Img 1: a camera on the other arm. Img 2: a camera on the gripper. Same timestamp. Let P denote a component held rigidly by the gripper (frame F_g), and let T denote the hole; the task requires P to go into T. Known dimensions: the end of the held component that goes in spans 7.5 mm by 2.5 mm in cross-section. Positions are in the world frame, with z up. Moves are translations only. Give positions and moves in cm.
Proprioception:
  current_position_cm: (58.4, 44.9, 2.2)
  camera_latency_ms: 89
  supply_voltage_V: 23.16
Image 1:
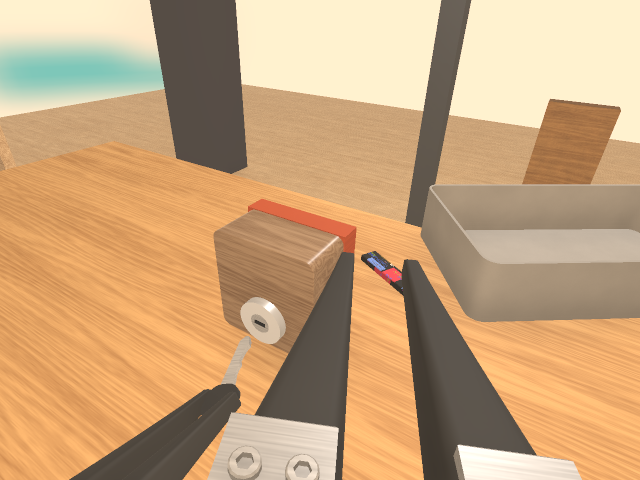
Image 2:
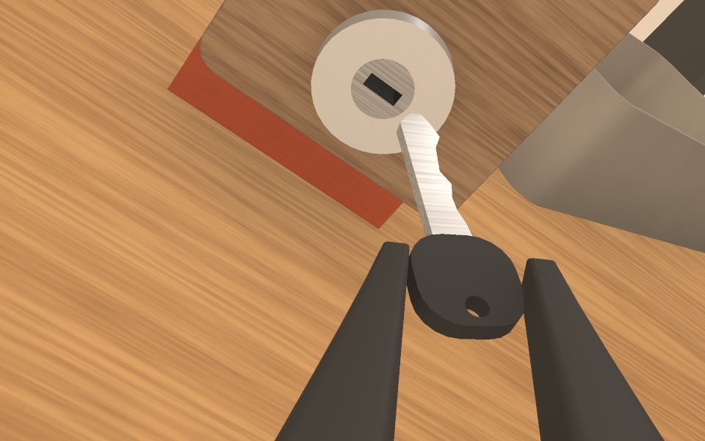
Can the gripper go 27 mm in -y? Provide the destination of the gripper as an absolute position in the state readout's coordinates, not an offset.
(58.4, 42.2, 2.2)
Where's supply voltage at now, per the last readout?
23.16 V
